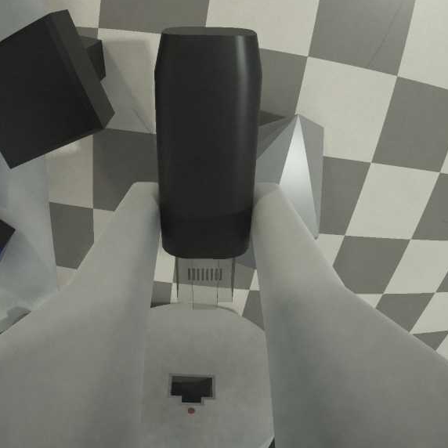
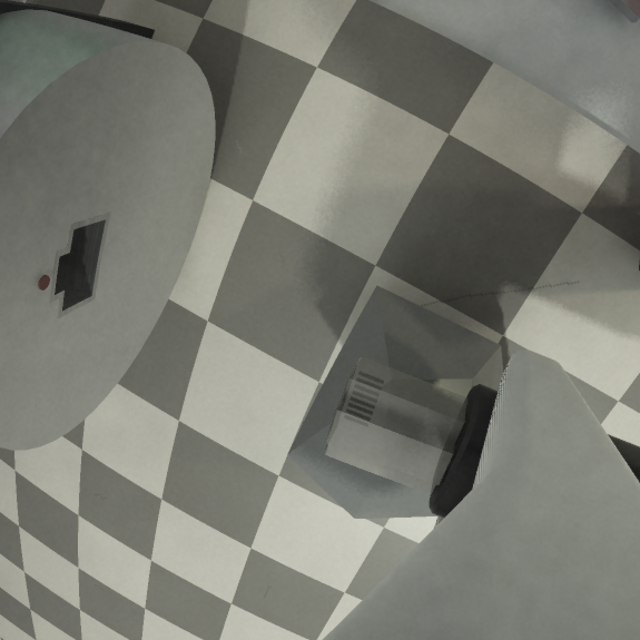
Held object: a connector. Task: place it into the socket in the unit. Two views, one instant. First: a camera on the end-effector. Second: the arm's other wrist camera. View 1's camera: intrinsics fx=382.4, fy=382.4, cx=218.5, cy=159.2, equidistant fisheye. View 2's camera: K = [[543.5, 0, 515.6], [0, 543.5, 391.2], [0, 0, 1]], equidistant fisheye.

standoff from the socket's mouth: 43.5 mm
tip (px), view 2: [341, 405]
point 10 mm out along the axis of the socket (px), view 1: [193, 369]
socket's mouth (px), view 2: [82, 264]
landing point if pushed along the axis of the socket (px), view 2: [76, 274]
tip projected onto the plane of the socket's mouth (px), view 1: [195, 390]
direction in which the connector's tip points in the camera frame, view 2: [-0.91, -0.36, -0.20]
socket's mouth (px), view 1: [191, 386]
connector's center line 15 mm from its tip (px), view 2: [451, 446]
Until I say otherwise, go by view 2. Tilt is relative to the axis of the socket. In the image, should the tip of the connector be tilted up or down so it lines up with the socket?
up
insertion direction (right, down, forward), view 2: [-0.88, -0.41, -0.22]
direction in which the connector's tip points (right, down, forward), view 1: [-0.03, 0.90, 0.43]
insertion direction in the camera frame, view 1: [-0.09, 0.90, 0.43]
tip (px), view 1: [204, 292]
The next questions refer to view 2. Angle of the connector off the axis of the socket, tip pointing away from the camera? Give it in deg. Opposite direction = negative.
2
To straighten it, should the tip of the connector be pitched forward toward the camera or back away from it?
The tip should be pitched forward toward the camera.
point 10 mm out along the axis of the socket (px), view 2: [133, 290]
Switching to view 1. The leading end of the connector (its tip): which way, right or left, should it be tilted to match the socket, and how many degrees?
Left, 3°
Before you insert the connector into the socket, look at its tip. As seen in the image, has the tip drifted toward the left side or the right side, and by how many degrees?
The right side, 3 degrees
